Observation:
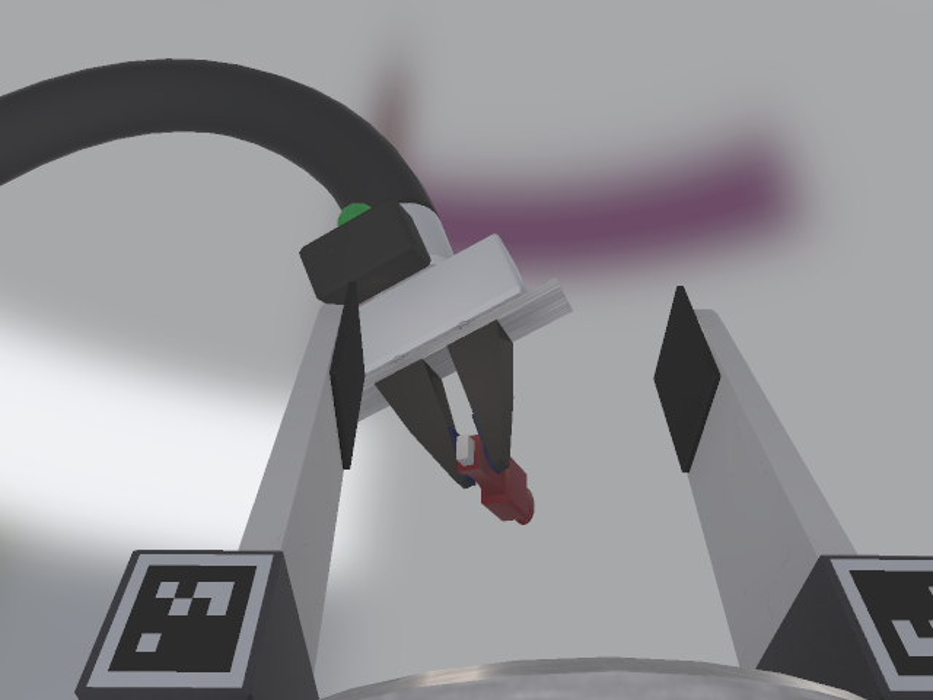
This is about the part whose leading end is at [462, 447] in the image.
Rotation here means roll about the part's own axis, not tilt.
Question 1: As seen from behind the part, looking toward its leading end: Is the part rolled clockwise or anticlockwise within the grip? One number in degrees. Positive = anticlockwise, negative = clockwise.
19
